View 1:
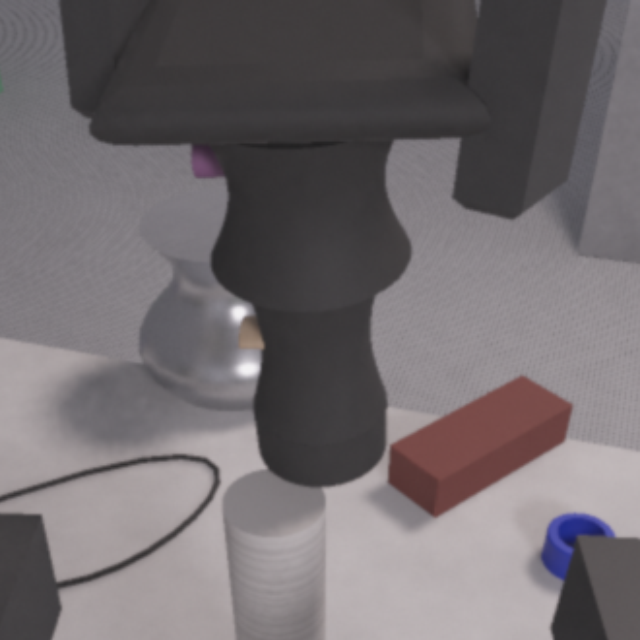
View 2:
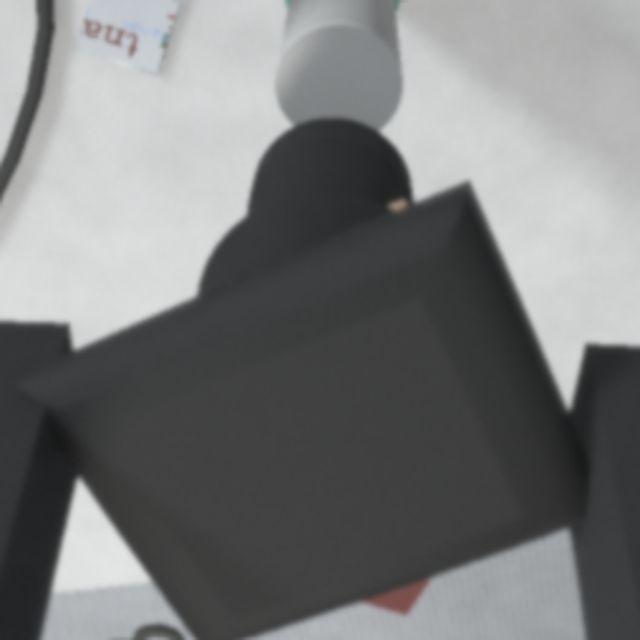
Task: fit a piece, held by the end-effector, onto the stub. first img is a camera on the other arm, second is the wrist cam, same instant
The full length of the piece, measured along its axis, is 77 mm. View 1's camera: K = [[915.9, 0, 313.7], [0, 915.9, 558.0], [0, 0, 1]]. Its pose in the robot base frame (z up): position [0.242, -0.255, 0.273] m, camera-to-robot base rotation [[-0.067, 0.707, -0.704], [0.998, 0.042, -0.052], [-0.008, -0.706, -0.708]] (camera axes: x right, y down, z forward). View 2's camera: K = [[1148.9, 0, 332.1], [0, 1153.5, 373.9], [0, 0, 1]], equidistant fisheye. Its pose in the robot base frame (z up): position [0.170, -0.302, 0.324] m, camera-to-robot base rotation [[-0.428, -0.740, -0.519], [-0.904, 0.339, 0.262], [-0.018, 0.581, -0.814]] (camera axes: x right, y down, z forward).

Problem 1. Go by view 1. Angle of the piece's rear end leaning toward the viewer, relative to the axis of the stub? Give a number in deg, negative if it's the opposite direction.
+5
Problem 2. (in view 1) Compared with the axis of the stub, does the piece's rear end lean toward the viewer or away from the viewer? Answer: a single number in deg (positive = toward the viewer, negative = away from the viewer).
+5
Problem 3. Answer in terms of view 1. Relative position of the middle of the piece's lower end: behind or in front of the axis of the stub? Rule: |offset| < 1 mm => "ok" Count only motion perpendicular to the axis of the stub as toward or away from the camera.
Behind
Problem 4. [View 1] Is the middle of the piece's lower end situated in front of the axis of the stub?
No
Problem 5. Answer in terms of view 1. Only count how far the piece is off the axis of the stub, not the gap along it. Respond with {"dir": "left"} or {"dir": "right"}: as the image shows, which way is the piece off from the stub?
{"dir": "right"}
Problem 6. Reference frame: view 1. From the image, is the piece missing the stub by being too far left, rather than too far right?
No
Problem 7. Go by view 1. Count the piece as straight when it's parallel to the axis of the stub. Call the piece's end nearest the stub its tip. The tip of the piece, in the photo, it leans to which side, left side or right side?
right
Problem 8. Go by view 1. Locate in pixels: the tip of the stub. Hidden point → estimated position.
(273, 501)
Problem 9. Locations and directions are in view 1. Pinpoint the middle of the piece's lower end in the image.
(322, 442)
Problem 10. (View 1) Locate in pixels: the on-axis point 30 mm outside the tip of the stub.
(266, 366)
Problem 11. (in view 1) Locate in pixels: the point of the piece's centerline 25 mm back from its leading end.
(316, 339)
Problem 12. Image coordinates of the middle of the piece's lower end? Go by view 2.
(332, 193)
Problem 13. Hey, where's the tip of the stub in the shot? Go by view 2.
(338, 85)
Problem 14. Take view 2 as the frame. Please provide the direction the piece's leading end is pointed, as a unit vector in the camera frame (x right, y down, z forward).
[0.02, -0.50, 0.87]
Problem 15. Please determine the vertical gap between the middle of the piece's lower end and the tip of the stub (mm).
2 mm
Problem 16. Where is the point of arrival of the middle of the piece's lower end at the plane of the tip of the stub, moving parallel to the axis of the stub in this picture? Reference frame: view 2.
(332, 186)
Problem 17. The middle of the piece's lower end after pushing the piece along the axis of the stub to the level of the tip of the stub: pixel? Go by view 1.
(322, 452)
